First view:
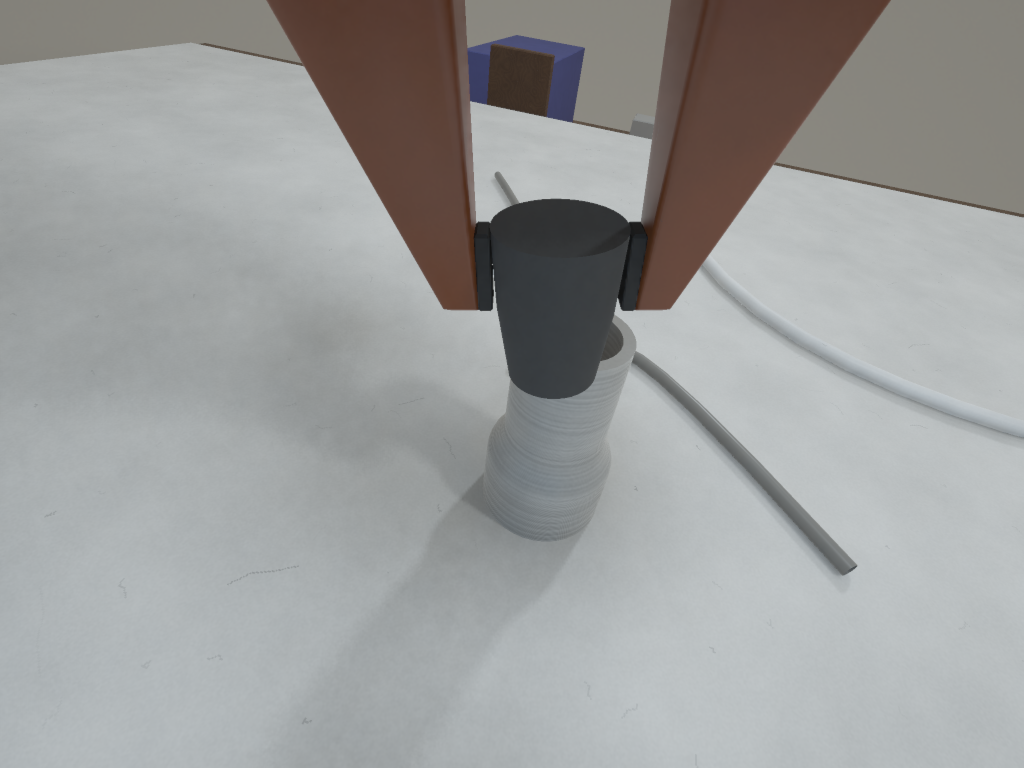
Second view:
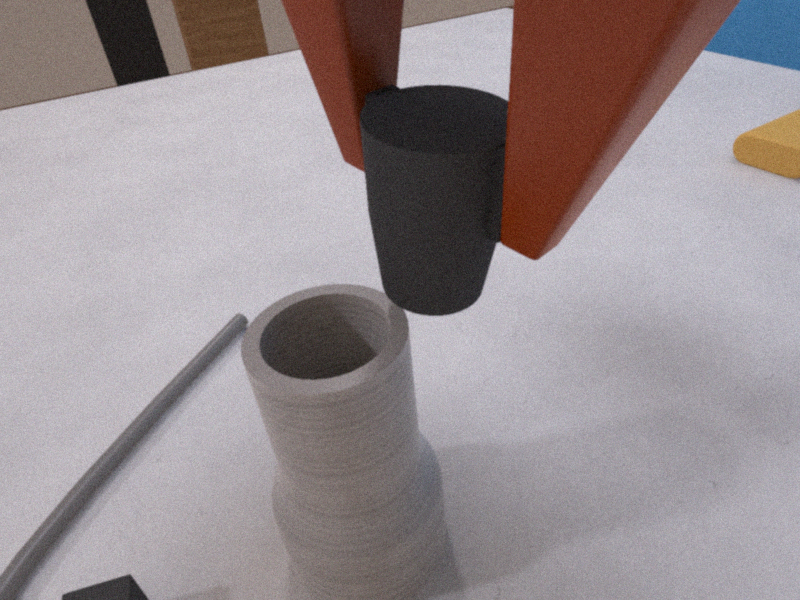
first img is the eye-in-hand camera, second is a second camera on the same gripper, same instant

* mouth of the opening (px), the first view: (577, 332)
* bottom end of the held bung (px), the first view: (552, 369)
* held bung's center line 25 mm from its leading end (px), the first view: (558, 252)
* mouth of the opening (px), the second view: (325, 332)
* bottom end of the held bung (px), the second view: (432, 281)
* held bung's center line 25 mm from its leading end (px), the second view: (439, 147)
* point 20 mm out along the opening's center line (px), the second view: (303, 228)
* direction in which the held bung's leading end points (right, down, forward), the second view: [0.00, 0.75, 0.67]
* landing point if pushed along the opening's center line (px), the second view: (433, 297)
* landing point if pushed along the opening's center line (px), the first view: (549, 382)

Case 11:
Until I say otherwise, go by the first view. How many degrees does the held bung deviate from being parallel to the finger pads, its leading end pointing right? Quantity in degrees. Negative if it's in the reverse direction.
0

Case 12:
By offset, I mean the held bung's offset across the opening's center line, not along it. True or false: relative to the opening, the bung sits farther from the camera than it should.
False

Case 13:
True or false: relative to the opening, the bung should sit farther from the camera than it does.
True

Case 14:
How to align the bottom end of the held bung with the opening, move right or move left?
right

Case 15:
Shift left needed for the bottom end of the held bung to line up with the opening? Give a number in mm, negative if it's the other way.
-3.5

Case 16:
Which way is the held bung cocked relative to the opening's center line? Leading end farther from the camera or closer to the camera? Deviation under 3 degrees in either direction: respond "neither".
neither

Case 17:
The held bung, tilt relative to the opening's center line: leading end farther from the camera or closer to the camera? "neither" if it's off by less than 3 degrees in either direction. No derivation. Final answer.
neither

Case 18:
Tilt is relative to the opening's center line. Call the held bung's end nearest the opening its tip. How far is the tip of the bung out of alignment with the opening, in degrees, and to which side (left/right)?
7 degrees, right

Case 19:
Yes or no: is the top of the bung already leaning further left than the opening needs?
yes
